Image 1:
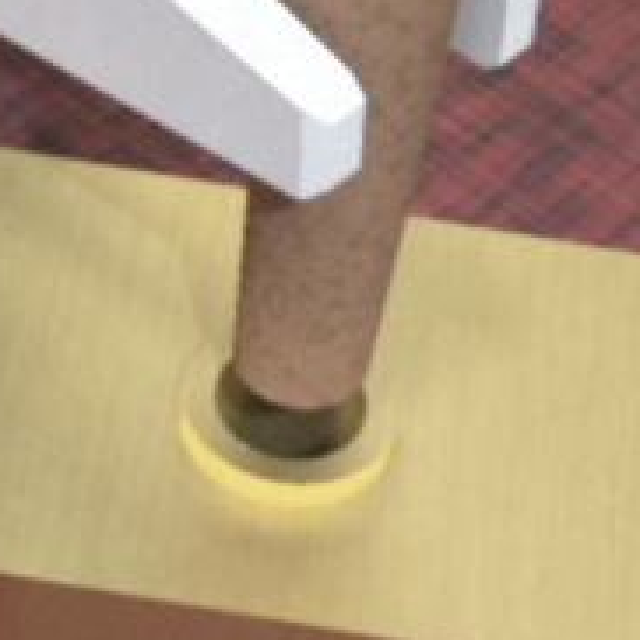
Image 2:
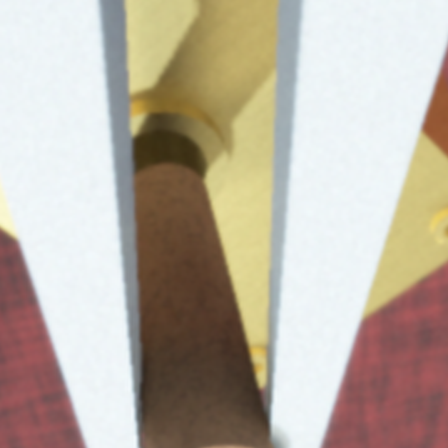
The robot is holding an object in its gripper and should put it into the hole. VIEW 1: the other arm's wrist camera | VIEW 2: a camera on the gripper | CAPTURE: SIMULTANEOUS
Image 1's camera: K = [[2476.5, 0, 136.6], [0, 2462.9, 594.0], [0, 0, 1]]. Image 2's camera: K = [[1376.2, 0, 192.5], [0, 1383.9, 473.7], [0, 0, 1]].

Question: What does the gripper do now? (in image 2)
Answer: It's lined up and straight, so push it straight in.

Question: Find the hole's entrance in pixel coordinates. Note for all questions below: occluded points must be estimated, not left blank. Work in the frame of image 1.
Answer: [290, 399]

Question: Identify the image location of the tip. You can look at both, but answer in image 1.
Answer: [300, 355]

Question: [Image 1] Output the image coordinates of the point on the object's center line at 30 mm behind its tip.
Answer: [351, 61]

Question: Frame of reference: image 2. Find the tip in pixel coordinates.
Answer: [163, 201]

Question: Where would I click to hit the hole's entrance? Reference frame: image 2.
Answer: [156, 172]

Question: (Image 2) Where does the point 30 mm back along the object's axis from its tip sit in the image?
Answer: [198, 389]

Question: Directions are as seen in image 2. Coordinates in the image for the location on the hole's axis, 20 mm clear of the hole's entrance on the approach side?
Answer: [180, 290]

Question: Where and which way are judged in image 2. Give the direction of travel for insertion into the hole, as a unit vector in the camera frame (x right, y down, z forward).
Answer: [-0.15, -0.77, 0.62]

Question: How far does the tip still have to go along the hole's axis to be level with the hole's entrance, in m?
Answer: 0.005 m

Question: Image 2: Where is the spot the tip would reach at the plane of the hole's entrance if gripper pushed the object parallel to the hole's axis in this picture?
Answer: [157, 172]

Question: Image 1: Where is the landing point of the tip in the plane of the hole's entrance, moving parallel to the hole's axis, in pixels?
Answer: [291, 399]
